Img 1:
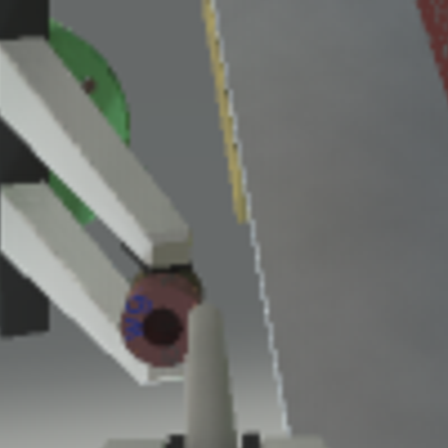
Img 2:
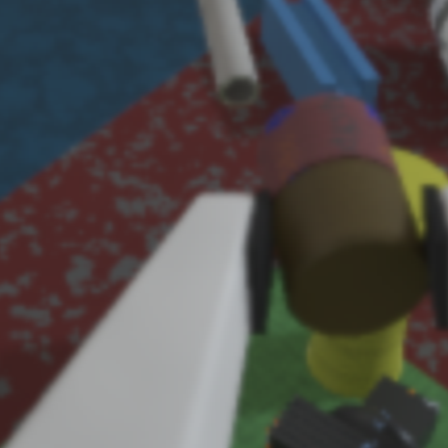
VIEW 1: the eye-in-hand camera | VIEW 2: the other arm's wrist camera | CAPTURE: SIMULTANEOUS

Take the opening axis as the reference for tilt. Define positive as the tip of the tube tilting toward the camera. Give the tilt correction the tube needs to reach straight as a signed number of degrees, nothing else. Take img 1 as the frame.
2
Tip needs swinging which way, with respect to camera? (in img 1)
Toward the camera.
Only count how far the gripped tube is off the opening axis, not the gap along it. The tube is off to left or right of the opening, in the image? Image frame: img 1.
Right
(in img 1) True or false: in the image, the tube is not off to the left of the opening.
True
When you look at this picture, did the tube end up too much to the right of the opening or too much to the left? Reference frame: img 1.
right
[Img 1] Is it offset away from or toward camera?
Toward
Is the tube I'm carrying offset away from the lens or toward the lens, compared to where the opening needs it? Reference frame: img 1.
It's offset toward the lens.
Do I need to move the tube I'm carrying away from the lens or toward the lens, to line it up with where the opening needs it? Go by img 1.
I need to move it away from the lens.
